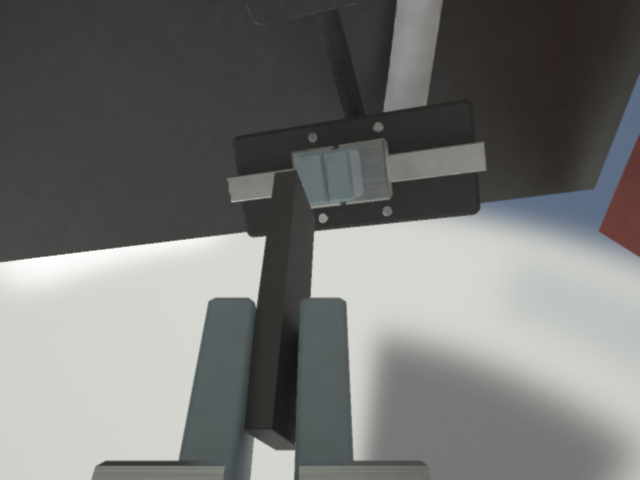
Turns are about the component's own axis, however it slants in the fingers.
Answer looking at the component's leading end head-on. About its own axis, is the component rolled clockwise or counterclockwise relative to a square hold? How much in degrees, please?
Clockwise, 13°
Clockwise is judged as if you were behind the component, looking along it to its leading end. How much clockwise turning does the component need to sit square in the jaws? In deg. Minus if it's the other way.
13
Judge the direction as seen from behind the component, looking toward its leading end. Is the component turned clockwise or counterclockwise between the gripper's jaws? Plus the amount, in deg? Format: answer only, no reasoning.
Counterclockwise, 13°
